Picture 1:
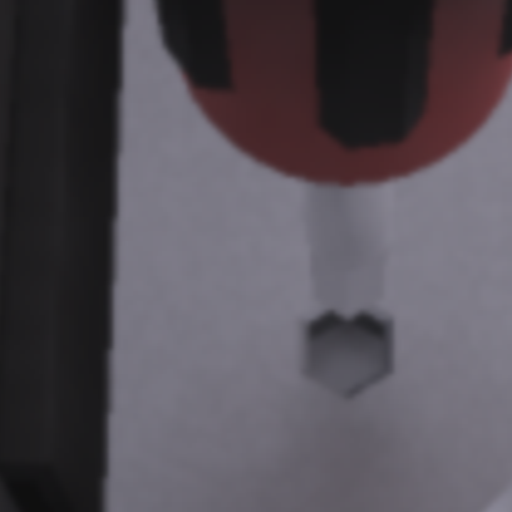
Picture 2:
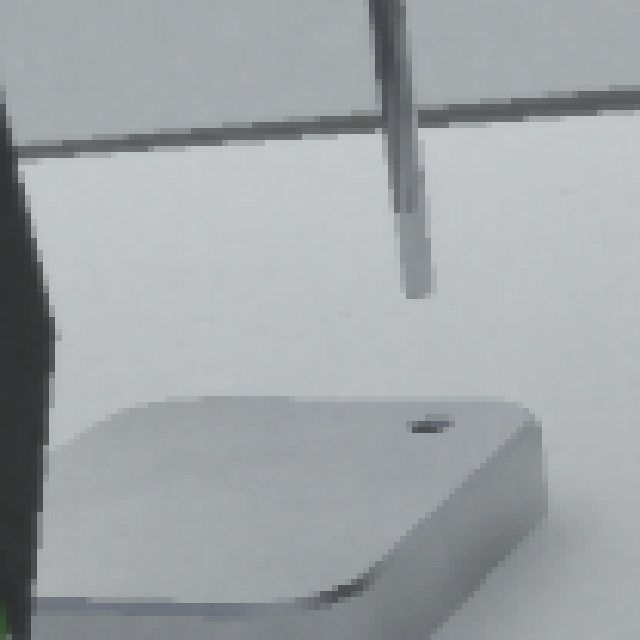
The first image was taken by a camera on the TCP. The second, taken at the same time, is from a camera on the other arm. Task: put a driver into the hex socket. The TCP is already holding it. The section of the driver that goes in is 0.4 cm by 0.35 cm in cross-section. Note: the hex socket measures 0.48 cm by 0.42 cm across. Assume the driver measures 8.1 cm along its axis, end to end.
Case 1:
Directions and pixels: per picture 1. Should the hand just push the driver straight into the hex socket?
Yes. It's lined up and straight, so slide it straight in.
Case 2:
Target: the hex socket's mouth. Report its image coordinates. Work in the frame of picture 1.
(346, 344)
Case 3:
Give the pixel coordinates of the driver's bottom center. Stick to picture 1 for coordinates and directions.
(348, 279)
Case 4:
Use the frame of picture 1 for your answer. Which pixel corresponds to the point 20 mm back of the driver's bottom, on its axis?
(347, 165)
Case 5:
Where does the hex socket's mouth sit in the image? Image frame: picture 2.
(431, 425)
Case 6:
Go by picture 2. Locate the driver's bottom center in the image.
(419, 295)
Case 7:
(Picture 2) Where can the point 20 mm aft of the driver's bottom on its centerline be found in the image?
(399, 120)
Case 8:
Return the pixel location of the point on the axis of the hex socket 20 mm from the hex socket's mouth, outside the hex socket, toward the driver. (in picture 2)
(411, 256)
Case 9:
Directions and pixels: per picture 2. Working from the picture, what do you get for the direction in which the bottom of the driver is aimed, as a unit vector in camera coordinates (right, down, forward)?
[0.10, 0.94, 0.31]
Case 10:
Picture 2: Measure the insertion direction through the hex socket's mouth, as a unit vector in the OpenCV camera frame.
[0.11, 0.94, 0.32]
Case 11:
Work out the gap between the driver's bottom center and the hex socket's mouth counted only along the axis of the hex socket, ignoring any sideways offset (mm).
15.4
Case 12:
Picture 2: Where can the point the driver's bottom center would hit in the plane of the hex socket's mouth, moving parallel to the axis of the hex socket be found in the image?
(434, 424)
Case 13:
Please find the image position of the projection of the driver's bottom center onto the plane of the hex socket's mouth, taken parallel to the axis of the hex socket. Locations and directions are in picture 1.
(349, 349)
